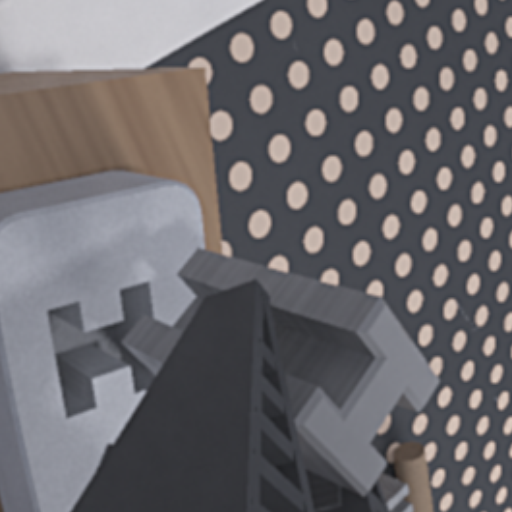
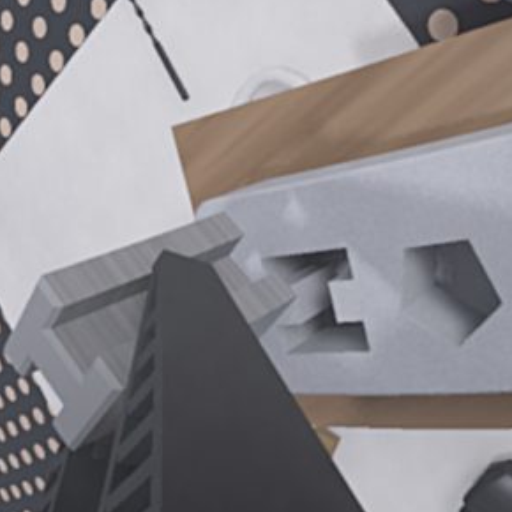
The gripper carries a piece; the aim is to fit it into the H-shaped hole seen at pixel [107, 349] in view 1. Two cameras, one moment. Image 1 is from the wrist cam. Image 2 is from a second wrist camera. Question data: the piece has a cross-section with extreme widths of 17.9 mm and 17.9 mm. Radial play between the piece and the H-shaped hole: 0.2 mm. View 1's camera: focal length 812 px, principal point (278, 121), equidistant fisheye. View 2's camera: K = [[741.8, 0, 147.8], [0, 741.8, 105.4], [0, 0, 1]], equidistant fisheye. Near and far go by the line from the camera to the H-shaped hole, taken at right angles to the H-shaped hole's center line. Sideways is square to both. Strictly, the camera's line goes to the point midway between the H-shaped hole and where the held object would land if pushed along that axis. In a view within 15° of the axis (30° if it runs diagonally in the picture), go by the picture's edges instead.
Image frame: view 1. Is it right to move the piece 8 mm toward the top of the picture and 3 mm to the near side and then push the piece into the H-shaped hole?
Not yet. That move goes the wrong way. Twist the piece 35° clockwise, as seen from its back end. Move the piece 8 mm toward the bottom of the picture and 3 mm to the near side. Then slide it straight in.
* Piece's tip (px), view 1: (192, 330)
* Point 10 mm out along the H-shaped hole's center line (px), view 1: (140, 367)
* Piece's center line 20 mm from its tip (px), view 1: (280, 366)
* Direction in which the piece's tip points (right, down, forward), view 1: [-0.66, -0.04, 0.75]
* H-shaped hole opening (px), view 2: (313, 303)
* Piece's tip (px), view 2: (235, 286)
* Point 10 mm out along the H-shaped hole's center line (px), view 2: (280, 324)
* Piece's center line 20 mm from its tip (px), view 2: (147, 327)
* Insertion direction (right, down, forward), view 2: [0.71, -0.13, 0.69]
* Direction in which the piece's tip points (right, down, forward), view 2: [0.71, -0.13, 0.69]
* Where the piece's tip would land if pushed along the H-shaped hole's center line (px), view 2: (282, 262)
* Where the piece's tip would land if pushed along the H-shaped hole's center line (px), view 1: (145, 310)
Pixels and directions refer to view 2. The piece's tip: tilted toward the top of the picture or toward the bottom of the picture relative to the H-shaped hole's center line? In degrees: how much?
0°
